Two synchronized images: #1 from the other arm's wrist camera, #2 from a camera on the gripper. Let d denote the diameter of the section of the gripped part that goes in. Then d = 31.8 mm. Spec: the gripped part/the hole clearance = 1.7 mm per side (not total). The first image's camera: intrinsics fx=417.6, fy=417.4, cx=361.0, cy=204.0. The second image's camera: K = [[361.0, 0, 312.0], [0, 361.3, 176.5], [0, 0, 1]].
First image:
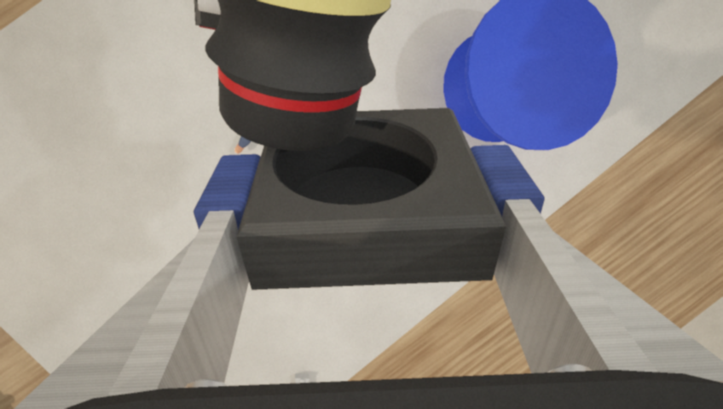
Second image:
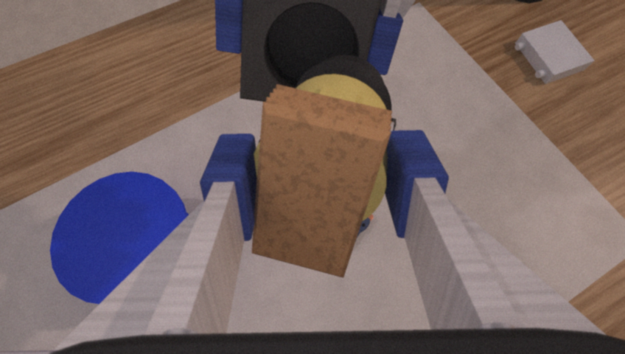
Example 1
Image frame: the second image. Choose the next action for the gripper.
Swing the gripped part's rear end 12° right and 4° away from the camera, pivoting on its tip. Shift the gripped part 11.3 mm left and 16.6 mm towards the camera. Then guide it straight in.
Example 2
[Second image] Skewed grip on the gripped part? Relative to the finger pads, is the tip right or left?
Right
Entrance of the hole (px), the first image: (354, 154)
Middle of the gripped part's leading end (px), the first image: (288, 117)
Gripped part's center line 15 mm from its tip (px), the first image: (294, 55)
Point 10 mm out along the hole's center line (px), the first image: (353, 112)
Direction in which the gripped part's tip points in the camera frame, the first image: [-0.19, 0.77, 0.61]
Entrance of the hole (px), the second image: (311, 54)
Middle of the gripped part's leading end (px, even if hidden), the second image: (345, 93)
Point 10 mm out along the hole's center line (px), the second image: (311, 63)
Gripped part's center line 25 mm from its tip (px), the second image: (336, 121)
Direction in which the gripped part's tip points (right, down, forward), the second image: [0.20, -0.57, 0.80]
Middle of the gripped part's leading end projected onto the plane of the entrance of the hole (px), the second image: (345, 90)
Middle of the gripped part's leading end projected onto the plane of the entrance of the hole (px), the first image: (290, 129)
